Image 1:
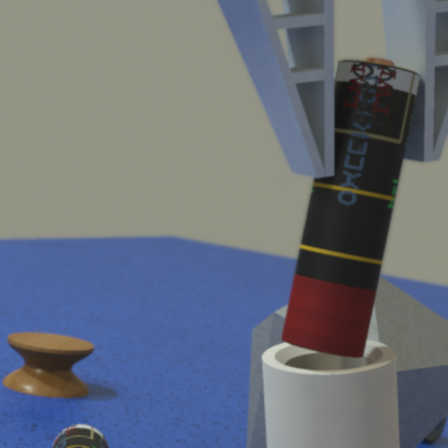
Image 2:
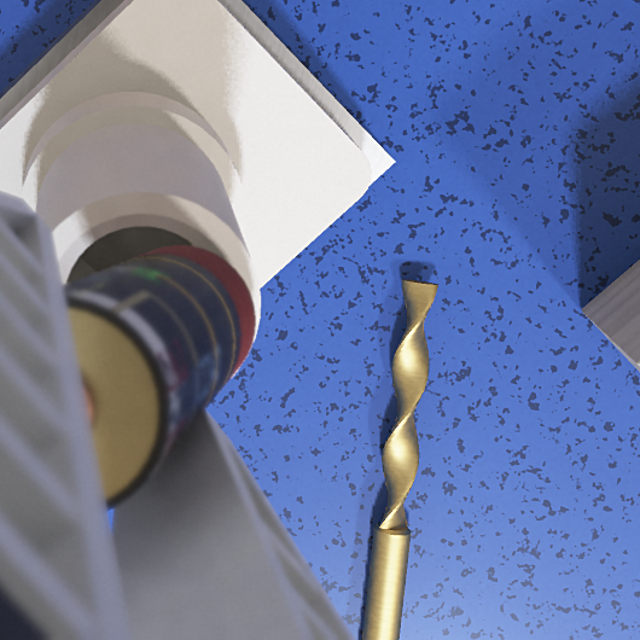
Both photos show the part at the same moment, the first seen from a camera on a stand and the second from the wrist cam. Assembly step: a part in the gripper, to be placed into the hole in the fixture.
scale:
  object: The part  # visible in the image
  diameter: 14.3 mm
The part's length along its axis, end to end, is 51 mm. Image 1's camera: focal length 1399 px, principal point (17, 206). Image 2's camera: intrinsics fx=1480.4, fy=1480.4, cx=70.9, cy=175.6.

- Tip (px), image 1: (321, 349)
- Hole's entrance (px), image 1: (328, 354)
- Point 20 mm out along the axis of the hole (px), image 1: (322, 244)
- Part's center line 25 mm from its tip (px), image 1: (350, 208)
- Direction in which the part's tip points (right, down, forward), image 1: [-0.19, 0.98, 0.03]
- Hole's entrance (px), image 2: (142, 306)
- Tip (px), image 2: (182, 318)
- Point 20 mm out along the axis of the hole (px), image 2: (150, 382)
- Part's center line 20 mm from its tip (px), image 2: (144, 346)
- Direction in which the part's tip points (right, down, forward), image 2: [0.23, -0.02, 0.97]
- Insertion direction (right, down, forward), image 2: [0.01, -0.23, 0.97]
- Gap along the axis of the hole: 2.1 mm
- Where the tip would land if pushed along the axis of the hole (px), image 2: (180, 311)
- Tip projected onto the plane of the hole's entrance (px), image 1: (322, 361)
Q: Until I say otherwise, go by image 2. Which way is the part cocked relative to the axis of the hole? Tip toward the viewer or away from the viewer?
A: Away
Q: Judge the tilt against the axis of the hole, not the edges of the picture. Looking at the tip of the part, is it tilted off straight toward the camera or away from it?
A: Away
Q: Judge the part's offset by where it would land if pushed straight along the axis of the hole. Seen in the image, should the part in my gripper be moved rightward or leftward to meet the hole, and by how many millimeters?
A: Leftward, 3.7 mm
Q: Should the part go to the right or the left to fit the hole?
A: It should go to the left.
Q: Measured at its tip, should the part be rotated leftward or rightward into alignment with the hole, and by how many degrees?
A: Leftward, 11°
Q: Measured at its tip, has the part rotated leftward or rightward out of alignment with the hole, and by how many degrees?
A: Rightward, 11°
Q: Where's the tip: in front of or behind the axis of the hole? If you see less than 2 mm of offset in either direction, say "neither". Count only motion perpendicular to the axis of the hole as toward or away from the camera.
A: neither
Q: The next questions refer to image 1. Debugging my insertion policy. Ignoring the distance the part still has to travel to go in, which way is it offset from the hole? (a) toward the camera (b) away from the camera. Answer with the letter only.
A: a
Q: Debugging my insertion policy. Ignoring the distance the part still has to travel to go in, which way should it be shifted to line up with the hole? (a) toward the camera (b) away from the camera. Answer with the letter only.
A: b
